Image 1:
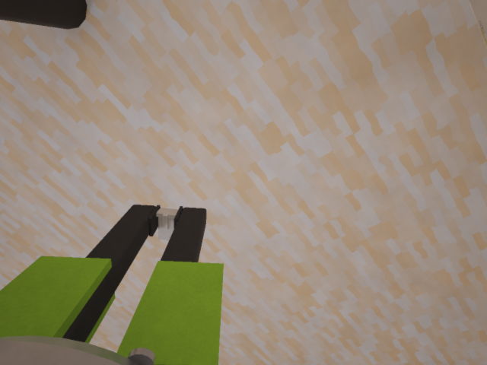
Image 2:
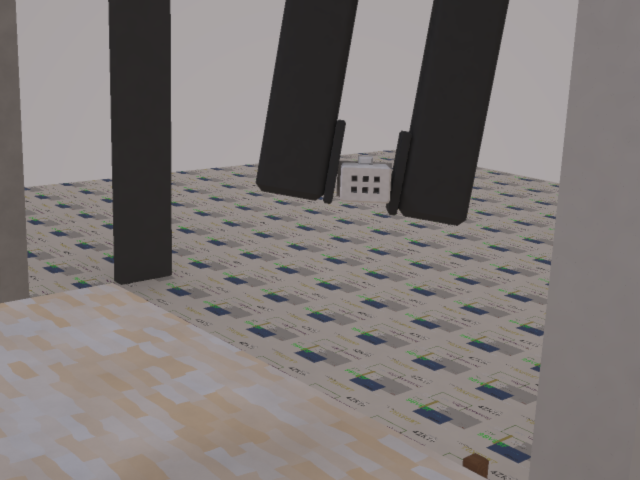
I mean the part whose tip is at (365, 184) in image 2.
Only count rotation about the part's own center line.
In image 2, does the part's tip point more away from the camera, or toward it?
Toward

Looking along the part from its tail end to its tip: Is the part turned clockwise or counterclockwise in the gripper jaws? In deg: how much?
Clockwise, 8 degrees

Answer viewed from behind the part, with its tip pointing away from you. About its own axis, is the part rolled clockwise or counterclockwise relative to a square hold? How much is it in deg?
Clockwise, 8 degrees

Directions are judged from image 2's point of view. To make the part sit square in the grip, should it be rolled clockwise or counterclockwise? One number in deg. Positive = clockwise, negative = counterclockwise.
+8

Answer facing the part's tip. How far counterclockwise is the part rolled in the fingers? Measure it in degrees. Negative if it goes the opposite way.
+8
